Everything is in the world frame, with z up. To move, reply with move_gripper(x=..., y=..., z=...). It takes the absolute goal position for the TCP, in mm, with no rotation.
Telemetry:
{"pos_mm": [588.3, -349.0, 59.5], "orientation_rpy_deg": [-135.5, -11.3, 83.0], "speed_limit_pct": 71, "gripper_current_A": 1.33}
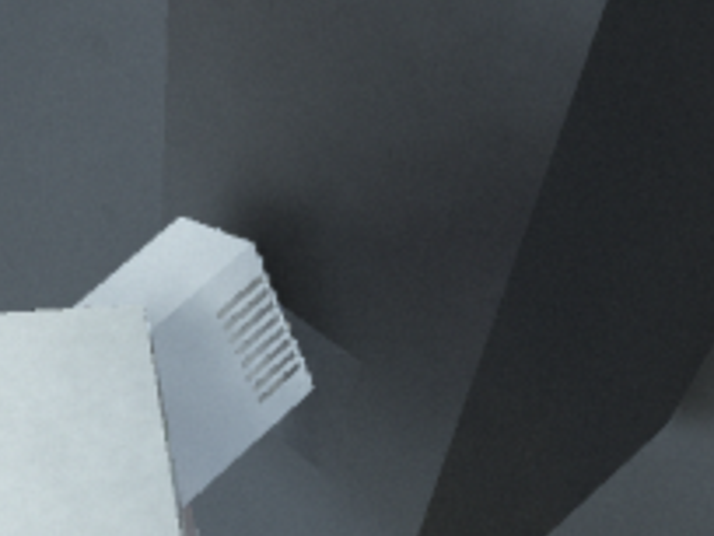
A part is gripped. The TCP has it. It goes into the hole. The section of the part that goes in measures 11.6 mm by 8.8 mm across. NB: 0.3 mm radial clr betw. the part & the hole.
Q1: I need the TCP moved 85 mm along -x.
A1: move_gripper(x=503.3, y=-349.0, z=59.5)
